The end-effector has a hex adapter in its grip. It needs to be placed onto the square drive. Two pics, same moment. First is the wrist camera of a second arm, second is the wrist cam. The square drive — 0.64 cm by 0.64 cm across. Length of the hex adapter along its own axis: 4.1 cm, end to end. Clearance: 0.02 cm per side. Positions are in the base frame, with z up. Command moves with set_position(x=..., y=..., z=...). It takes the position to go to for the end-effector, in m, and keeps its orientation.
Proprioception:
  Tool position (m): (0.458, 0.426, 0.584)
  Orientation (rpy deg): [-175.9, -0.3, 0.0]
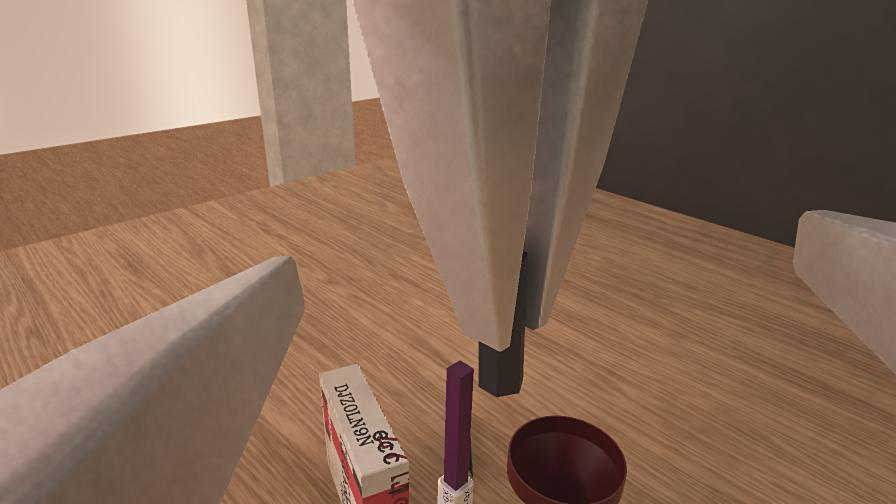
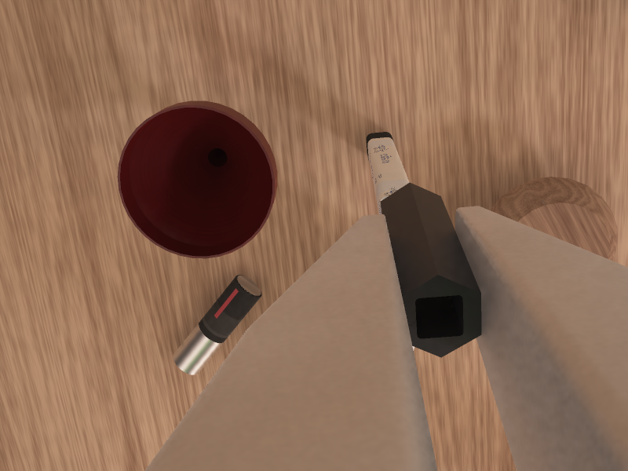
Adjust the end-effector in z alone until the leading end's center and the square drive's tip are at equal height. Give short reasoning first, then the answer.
Now at (0.458, 0.426, 0.584)
Move by (0.000, 0.000, -0.003)
x: 0.458 + 0.000 = 0.458
y: 0.426 + 0.000 = 0.426
z: 0.584 - 0.003 = 0.581
=> set_position(x=0.458, y=0.426, z=0.581)
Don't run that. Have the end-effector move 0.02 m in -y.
set_position(x=0.458, y=0.406, z=0.584)
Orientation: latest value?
[-175.9, -0.3, 0.0]
